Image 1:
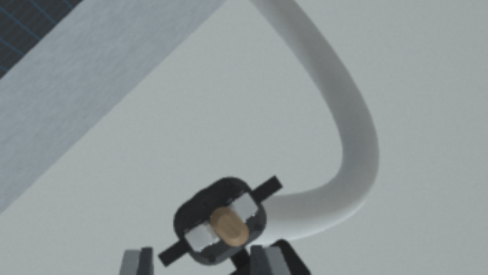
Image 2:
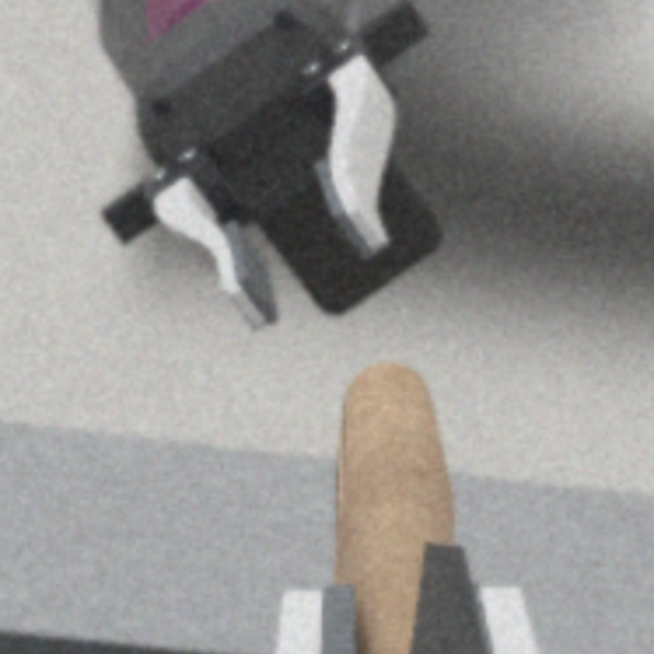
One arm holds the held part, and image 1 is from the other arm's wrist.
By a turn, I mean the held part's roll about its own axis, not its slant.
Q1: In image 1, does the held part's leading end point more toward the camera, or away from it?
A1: toward

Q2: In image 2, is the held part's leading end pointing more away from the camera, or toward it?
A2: away

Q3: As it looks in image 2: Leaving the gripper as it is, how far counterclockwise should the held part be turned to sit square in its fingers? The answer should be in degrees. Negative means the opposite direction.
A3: 8

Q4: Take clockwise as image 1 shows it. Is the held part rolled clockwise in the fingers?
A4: no
